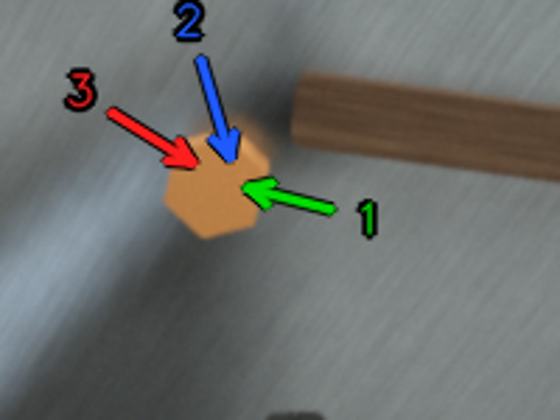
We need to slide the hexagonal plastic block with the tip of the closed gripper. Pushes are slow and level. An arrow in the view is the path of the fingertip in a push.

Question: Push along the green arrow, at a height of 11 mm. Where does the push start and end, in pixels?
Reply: From (330, 209) to (248, 188)

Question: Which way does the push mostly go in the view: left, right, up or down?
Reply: left

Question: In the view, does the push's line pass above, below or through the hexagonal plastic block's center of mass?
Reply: Through it

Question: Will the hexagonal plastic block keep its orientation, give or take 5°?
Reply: Yes.
